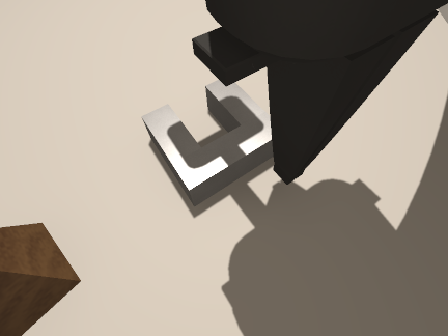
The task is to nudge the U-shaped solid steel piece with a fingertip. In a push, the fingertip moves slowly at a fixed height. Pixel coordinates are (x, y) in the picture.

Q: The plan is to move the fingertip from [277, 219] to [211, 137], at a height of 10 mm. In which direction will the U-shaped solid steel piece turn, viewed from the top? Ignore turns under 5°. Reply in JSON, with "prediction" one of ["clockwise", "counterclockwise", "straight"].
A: {"prediction": "straight"}

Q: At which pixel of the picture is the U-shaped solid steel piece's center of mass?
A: [215, 139]
